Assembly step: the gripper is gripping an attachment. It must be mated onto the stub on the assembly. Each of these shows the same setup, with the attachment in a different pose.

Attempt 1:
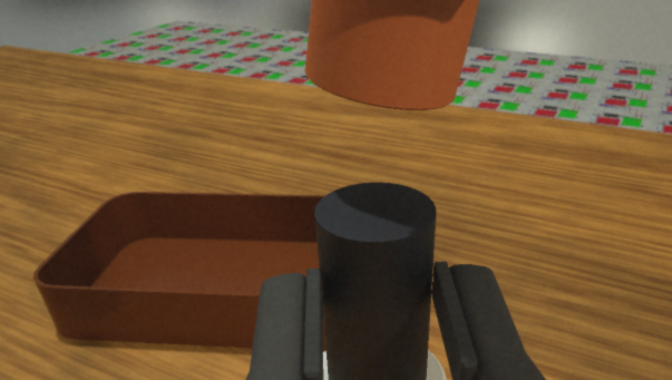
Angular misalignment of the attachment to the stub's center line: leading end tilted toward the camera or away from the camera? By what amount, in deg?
Toward, 1°

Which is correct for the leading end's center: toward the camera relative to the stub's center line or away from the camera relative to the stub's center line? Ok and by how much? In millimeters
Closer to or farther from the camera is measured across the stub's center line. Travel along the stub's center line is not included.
Away, 13.0 mm

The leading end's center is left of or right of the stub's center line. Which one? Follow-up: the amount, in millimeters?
Right, 0.8 mm

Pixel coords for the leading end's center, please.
[380, 83]

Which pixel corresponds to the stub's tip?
[375, 209]

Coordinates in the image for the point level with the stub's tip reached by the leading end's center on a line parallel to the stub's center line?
[380, 169]

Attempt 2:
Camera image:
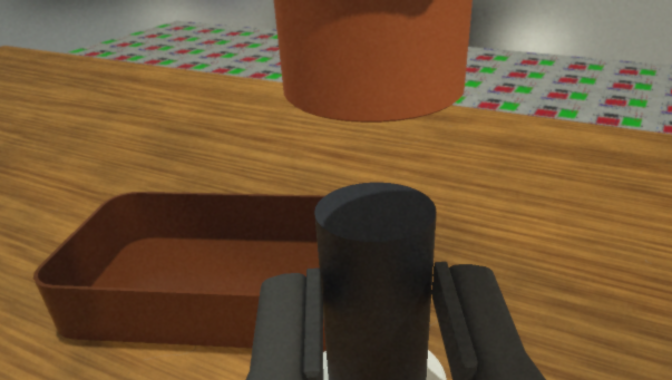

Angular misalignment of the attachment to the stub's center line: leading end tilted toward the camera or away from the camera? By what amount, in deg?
Away, 2°

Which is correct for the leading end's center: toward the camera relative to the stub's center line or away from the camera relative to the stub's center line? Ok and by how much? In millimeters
Toward, 0.1 mm

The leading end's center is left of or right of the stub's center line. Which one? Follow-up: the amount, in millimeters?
Left, 0.1 mm

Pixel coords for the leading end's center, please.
[373, 88]

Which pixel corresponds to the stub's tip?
[375, 209]

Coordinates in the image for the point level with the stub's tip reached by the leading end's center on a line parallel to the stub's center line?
[375, 209]

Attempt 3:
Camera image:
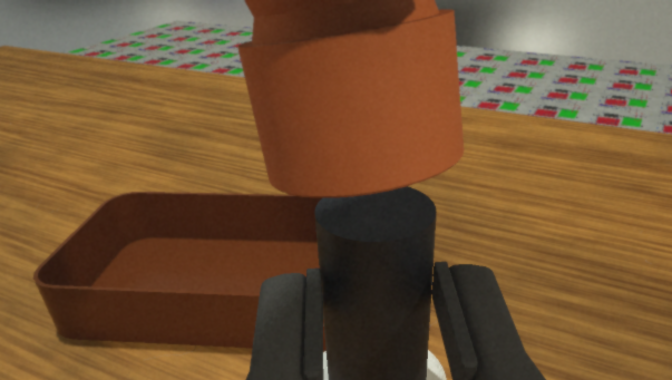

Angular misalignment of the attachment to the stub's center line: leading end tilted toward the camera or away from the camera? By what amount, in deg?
Toward, 8°

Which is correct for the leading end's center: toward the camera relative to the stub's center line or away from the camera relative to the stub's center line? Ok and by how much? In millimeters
Toward, 10.2 mm

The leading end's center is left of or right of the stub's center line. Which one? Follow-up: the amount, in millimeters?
Left, 1.1 mm

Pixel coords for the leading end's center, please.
[365, 163]

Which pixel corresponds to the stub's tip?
[375, 209]

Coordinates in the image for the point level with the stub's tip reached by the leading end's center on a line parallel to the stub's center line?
[367, 249]
